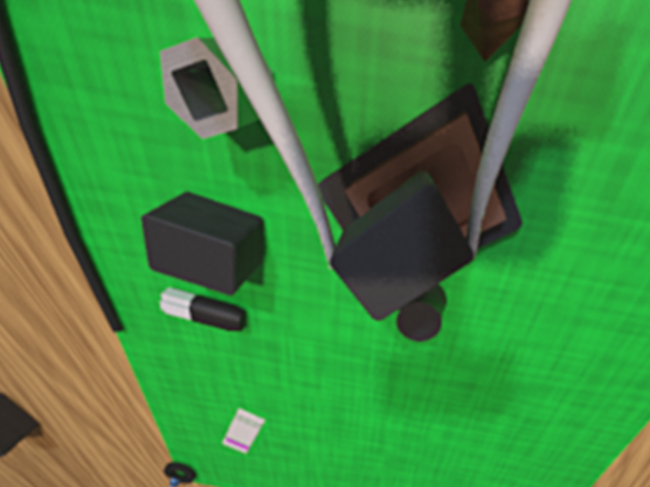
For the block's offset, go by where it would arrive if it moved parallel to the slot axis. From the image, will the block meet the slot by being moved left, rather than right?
No

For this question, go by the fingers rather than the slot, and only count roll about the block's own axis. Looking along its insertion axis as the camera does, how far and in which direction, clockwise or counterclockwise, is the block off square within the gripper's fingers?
It's 31.4° counterclockwise off square in the fingers.

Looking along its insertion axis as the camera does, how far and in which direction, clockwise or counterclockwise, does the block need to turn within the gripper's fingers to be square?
It needs to turn 31.4° clockwise in the fingers.

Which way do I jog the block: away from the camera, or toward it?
toward

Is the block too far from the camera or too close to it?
Too far from the camera, by 6 mm.

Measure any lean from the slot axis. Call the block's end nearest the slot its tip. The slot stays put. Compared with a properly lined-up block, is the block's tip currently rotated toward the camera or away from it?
The tip is rotated 8.8° away from the camera.

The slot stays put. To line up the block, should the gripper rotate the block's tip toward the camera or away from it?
Rotate the tip 8.8° toward the camera.

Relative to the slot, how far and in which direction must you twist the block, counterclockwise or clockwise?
Twist it 5.1° clockwise.

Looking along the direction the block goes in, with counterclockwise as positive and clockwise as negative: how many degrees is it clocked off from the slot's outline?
5.1°

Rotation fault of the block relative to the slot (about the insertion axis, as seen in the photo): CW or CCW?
CCW

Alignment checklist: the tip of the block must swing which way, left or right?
right

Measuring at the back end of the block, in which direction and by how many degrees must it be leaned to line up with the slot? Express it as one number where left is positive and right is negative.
+5.3°
